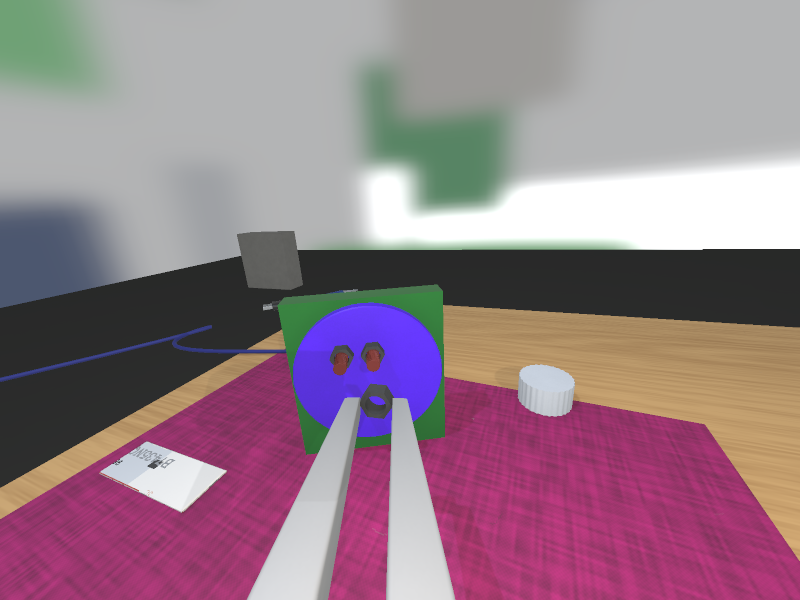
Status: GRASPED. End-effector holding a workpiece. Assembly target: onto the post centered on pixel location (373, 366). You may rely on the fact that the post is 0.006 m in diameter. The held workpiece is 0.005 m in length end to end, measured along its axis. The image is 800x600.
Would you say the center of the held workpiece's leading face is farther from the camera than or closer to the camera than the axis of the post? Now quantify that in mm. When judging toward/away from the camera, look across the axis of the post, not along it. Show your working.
Leading end at (378, 396), post at (373, 366)
Gap along the axis ≈ 29.4 mm
Pushed straight on, it lands at (376, 355)
Its miss has a component of 10.5 px closer to the camera
Scale that way ≈ 2.06 px/mm
Offset = 10.5 / 2.06 = 5.1 mm
Final answer: closer, 5.1 mm
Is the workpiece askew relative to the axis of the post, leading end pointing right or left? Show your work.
Leading end at (378, 396)
10 mm back along its center line: (372, 415)
If it were straight, that would be at (379, 415)
The difference has a component of 7.9 px left
At about 3.26 px/mm, that's 7.9 / 3.26 = 2.4 mm
Its back end leans asin(2.4 / 10) = 14° that way, so its leading end points right
Final answer: right
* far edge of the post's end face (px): (373, 372)
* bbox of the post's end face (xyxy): [366, 360, 380, 372]
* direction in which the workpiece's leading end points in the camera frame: [0.14, -0.30, 0.94]
